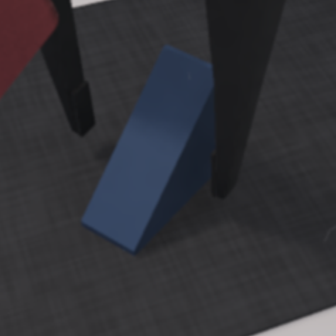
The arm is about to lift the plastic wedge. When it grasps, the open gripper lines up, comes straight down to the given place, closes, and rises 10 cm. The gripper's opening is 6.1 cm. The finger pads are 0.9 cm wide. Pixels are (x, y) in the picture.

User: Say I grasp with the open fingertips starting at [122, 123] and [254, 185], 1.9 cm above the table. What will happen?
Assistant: It's held firmly, and lifts cleanly.
